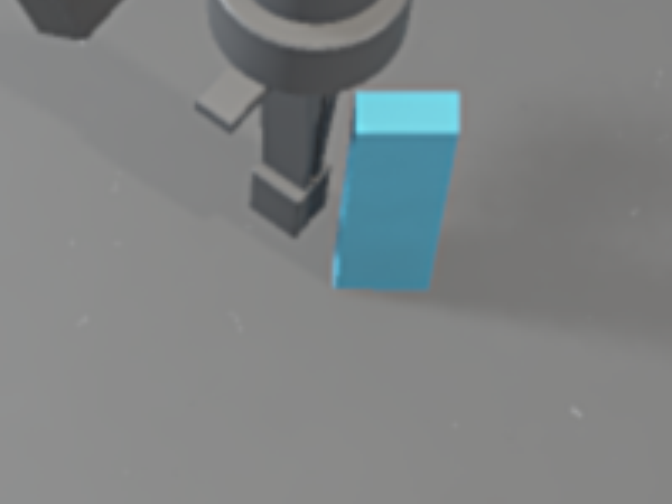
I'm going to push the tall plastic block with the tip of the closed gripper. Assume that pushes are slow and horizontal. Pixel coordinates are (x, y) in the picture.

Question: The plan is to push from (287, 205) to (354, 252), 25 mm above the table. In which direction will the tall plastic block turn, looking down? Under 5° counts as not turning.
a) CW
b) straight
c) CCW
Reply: c
